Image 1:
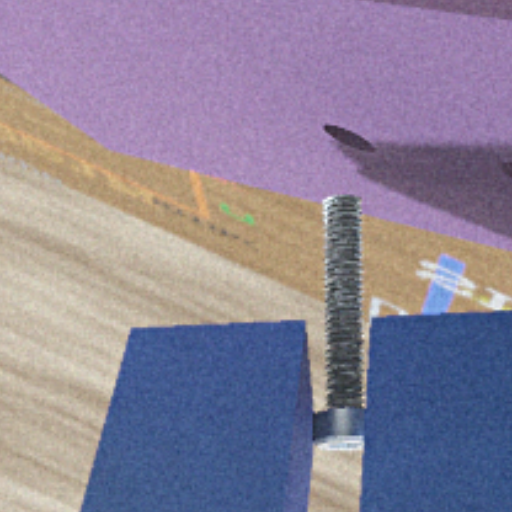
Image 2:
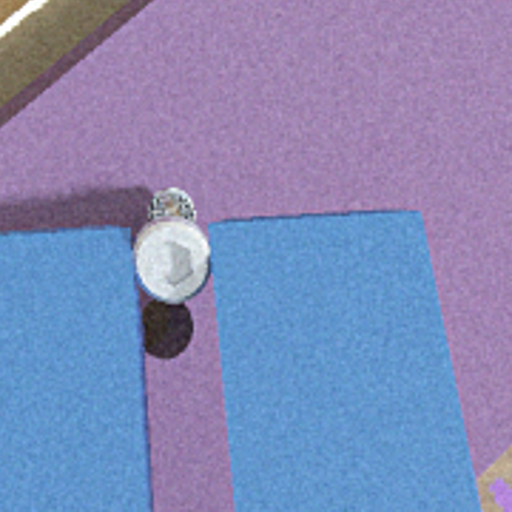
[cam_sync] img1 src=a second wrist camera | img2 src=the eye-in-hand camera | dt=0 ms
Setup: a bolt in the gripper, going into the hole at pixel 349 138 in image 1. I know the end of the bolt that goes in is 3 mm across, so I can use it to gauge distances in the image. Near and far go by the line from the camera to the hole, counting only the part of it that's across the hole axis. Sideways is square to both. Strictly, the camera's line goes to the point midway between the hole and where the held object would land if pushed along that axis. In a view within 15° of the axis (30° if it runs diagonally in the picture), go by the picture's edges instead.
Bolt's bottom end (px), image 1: (342, 199)
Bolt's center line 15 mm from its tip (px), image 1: (345, 405)
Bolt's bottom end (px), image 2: (172, 209)
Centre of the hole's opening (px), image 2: (165, 327)
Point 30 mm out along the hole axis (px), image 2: (404, 429)
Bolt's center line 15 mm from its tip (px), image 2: (171, 253)
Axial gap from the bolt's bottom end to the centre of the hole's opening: 2 mm
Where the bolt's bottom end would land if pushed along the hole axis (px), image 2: (156, 204)
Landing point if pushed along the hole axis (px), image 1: (356, 170)
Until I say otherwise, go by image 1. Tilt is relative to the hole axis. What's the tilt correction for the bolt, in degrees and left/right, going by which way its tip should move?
25° right
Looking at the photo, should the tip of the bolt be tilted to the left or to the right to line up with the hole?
To the right.
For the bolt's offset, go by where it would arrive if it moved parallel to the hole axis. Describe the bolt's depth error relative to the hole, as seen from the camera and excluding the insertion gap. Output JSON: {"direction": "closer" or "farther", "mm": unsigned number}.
{"direction": "farther", "mm": 8}
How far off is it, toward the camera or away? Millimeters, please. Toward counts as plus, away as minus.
-8 mm
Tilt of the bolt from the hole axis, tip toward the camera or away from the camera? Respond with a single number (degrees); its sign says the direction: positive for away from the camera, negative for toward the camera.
6
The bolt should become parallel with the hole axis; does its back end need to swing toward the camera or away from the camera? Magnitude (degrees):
Away, 6 degrees
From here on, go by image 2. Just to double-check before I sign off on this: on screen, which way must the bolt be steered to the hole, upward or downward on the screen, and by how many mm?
Downward, 7 mm
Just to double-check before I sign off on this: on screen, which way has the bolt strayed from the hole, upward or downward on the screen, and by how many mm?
Upward, 7 mm
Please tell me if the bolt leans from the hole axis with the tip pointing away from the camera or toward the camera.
Away
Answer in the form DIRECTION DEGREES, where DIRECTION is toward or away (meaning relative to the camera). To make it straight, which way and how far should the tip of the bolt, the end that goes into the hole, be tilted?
toward 23
